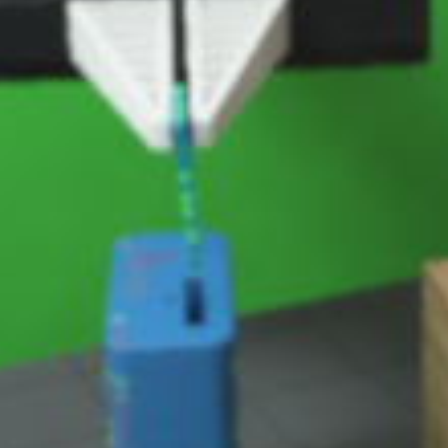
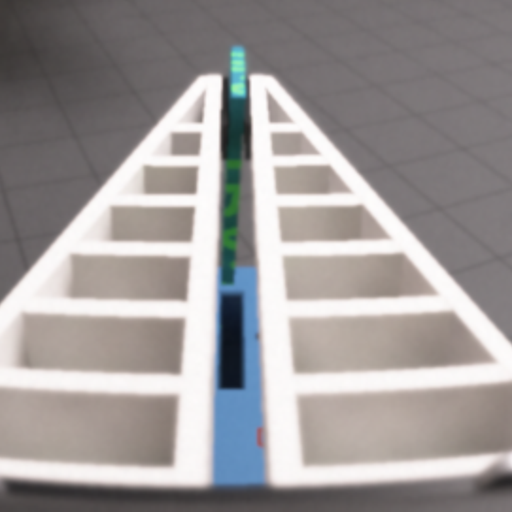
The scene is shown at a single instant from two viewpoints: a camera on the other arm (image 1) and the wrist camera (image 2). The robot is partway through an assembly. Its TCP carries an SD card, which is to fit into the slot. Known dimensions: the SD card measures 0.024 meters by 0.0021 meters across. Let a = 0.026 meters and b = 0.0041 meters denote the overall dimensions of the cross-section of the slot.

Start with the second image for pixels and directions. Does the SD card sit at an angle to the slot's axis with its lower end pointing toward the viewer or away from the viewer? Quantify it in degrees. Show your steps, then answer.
If it were straight, the SD card would be seen about 56° from end-on
It's seen about 60° from end-on
Its top leans 60 - 56 = 4° away from the viewer, so its lower end points toward the viewer
Answer: toward, 4°
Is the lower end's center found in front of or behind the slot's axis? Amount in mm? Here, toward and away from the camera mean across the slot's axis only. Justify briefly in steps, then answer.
The second image: lower end at (227, 247), slot at (230, 337)
The first image: lower end at (194, 249), slot at (195, 299)
Let g be the gap along the axis, d the offset away from the second image's camera, and s the offset to the right in the second image
s ≈ -0.3 mm
In the second image it looks 15.3 mm out along the axis: 0.77 g + 0.64 d = 15.3
In the first image it looks 10.3 mm out along the axis: 0.92 g - 0.4 d = 10.3
Solving: g = 14.2 mm, d = 6.9 mm
Answer: behind, 6.9 mm
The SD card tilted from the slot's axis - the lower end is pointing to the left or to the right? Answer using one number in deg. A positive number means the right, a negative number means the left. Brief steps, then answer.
Lower end at (227, 247)
30 mm back along its center line: (237, 81)
If it were straight, that would be at (226, 85)
The difference has a component of 11.0 px to the right
At about 6.46 px/mm, that's 11.0 / 6.46 = 1.7 mm
Its top leans asin(1.7 / 30) = 3° that way, so its lower end points to the left
Answer: -3
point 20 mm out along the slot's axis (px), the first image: (191, 211)
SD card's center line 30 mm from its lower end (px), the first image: (179, 113)
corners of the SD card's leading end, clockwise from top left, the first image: (188, 225), (198, 224), (200, 274), (190, 275)
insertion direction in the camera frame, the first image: [0.03, 0.95, 0.32]
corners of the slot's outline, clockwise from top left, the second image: (219, 292), (242, 292), (242, 388), (216, 388)
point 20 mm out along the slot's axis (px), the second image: (229, 241)
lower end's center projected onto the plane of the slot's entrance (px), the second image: (228, 313)
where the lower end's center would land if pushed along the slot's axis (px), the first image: (197, 312)
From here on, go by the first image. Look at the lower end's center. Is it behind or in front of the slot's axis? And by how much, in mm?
in front, 6.8 mm
